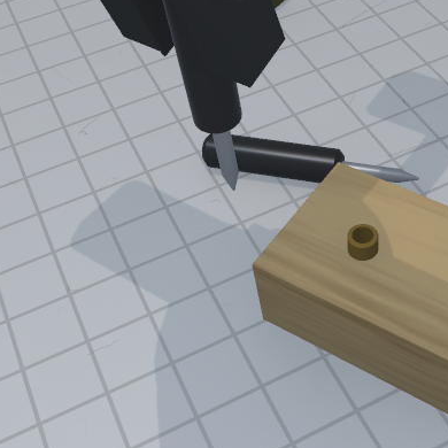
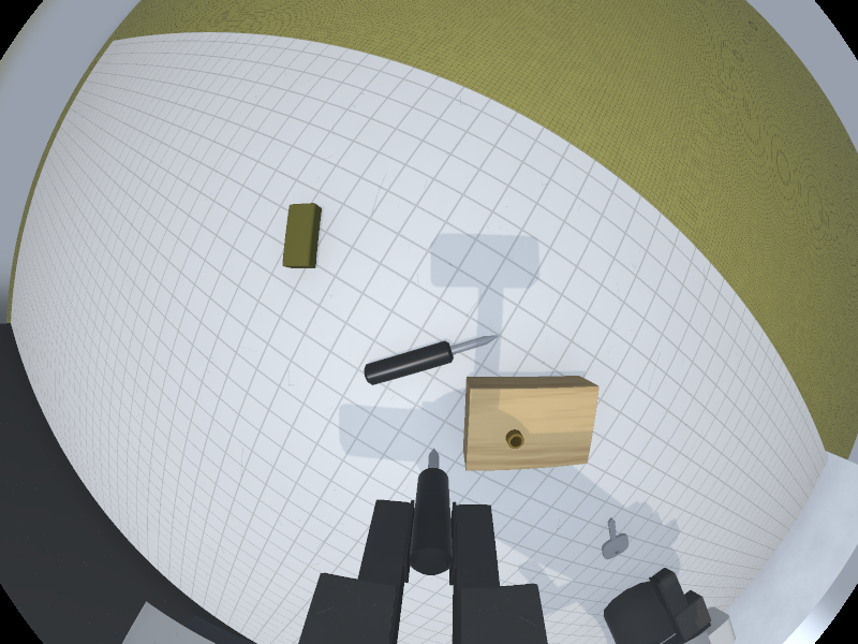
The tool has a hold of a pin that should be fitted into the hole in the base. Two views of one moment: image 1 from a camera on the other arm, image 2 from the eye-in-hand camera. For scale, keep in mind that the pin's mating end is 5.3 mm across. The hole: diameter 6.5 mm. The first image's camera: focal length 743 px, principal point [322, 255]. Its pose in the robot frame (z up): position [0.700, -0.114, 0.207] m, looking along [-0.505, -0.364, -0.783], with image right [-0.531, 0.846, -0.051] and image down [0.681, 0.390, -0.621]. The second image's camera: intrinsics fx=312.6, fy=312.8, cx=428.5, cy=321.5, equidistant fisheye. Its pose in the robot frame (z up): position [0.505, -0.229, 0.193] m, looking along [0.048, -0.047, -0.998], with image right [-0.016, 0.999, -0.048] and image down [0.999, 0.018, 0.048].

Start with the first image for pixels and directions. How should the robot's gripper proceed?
Tilt the pin's back end 2.2 degrees away from the viewer, pivoting on its leading end. Shift the pin 37.7 mm to the right and 24.6 mm toward the viewer. Then slide it straight in.
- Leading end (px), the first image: [233, 189]
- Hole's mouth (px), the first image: [362, 235]
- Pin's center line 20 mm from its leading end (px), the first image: [224, 145]
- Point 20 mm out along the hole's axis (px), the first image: [362, 188]
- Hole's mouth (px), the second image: [516, 441]
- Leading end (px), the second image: [433, 448]
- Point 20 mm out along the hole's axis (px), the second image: [524, 458]
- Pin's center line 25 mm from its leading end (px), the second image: [433, 472]
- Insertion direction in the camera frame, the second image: [0.05, -0.05, 1.00]
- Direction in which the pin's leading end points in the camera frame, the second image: [0.03, -0.08, 1.00]
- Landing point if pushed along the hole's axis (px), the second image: [434, 448]
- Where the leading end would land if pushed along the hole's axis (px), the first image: [233, 190]
